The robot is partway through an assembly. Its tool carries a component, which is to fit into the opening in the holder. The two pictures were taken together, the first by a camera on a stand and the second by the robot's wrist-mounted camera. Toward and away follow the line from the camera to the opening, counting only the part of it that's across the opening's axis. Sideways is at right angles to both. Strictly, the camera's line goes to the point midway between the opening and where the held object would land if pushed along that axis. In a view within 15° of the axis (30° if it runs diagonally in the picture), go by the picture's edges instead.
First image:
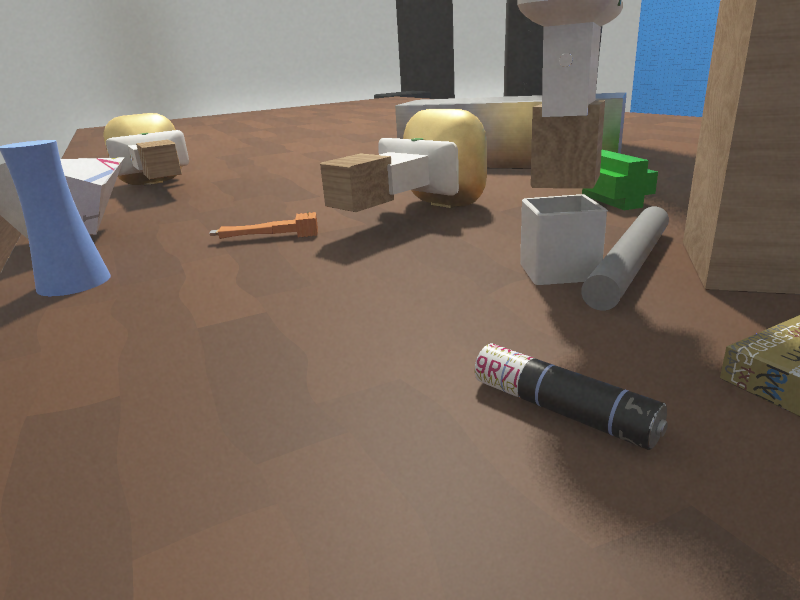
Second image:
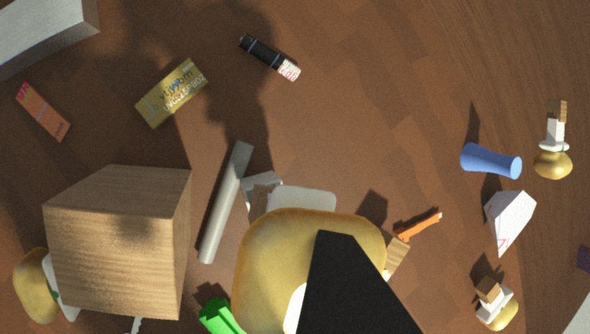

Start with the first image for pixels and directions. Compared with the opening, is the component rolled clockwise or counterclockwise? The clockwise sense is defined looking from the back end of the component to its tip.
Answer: Clockwise
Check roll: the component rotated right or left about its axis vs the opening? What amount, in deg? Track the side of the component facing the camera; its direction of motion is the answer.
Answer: 25.2 deg left
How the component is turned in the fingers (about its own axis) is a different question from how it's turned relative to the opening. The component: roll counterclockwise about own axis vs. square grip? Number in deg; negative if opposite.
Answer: -1.3
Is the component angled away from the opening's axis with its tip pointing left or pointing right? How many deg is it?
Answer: 0.6 deg right
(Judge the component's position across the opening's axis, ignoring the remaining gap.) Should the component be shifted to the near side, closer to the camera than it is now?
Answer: No
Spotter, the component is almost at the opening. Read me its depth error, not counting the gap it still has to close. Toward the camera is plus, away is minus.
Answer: +2.5 mm
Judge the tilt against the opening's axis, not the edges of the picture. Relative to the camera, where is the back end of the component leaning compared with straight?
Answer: Away from the camera
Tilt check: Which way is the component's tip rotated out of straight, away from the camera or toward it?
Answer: The tip is rotated 2.1° toward the camera.
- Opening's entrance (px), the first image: (562,203)
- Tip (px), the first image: (565,182)
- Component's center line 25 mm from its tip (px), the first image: (569,108)
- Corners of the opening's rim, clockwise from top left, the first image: (526,199), (581,195), (602,209), (541,213)
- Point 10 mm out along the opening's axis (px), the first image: (564,176)
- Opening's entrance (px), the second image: (266,202)
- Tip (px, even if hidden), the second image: (268,202)
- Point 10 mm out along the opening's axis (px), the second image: (269,207)
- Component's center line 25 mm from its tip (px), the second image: (276,219)
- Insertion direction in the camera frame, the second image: [-0.25, -0.19, 0.95]
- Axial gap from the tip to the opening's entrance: 8.3 mm
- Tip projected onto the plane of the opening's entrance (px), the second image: (265,198)
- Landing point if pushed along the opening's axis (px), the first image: (564,205)
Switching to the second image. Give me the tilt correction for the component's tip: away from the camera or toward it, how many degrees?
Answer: Away from the camera, 2.1°
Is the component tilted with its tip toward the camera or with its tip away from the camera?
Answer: It's tilted 2.1° with its tip toward the camera.
